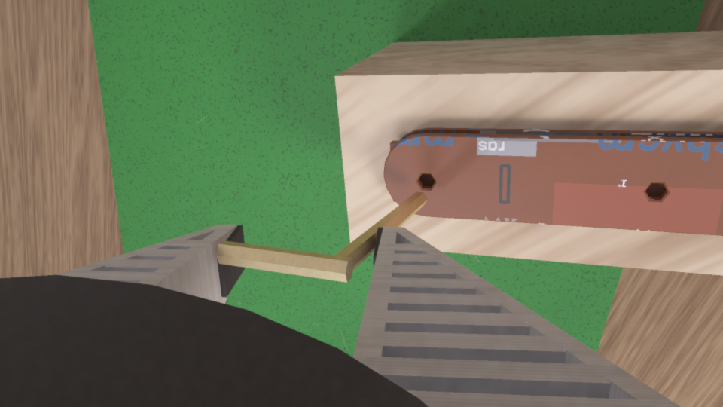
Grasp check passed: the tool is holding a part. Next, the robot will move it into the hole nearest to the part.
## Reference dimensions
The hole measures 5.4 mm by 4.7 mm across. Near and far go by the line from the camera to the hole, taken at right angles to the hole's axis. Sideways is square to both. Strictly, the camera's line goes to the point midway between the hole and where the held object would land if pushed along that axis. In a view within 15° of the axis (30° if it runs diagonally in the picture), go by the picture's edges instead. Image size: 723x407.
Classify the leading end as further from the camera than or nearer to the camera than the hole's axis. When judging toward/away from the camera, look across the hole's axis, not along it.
Further
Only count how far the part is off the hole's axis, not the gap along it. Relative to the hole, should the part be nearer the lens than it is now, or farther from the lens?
Nearer
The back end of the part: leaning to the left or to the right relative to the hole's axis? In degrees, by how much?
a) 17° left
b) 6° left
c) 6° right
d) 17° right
b
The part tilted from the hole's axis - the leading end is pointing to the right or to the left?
Right
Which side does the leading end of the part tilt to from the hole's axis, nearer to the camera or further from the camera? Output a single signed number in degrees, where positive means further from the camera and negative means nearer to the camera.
11
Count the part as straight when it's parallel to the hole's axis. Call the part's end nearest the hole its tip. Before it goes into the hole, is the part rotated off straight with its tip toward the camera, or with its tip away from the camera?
It's rotated with its tip away from the camera.
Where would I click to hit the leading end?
(420, 198)
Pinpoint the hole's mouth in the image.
(426, 181)
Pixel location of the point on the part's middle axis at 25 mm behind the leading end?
(398, 217)
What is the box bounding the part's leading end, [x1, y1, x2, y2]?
[413, 191, 427, 205]
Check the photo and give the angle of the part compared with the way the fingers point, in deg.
16
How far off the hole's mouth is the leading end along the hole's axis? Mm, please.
6.6 mm
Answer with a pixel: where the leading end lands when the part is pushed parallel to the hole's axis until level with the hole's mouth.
(424, 190)
